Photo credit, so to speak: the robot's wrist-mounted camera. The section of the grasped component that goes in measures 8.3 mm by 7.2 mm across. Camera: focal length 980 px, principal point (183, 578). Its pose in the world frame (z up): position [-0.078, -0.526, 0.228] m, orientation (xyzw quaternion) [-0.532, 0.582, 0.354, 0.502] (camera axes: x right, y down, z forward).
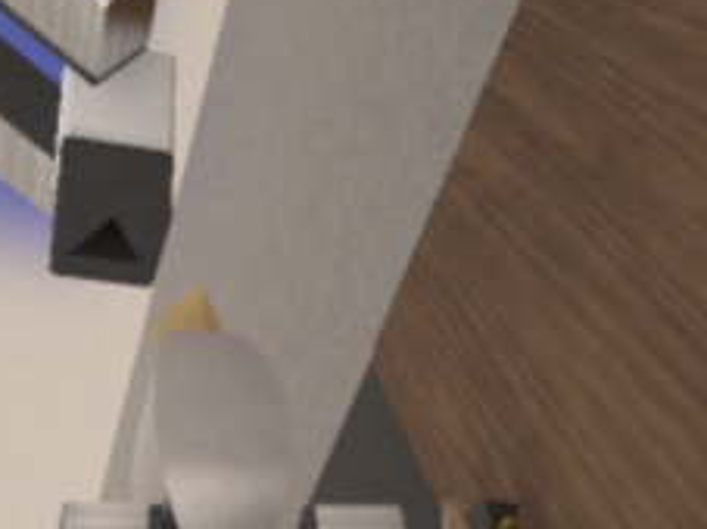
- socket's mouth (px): (108, 245)
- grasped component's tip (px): (192, 306)
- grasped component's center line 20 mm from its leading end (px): (205, 446)
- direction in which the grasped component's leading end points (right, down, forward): [-0.07, -0.92, 0.39]
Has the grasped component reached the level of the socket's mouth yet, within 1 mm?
yes
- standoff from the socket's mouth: 0.4 mm
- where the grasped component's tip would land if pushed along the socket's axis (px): (192, 303)
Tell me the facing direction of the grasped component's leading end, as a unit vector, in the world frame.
[0.97, 0.22, 0.09]
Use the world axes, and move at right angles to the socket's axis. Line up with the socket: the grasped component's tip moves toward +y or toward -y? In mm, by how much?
7.5 mm -y
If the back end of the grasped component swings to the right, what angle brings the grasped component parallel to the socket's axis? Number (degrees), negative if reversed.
-5
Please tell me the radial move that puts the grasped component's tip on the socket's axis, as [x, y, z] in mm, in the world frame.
[1.0, -7.5, 12.3]
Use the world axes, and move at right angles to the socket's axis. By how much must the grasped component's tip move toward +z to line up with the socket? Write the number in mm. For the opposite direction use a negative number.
12.3
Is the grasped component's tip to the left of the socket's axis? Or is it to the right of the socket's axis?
right
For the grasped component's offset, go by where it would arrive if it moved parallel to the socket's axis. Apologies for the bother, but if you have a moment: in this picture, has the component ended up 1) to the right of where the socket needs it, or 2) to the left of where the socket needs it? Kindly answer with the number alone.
1
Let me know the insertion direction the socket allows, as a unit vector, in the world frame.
[0.99, 0.16, 0.02]
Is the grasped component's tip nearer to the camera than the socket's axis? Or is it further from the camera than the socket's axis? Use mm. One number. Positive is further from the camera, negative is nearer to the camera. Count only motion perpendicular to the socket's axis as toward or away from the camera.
10.2
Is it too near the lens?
No
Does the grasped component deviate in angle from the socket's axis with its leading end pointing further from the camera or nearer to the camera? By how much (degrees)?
3 degrees further
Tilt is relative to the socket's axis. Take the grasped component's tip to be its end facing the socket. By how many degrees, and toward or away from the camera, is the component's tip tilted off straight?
3 degrees, away from the camera.
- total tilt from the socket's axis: 5 degrees
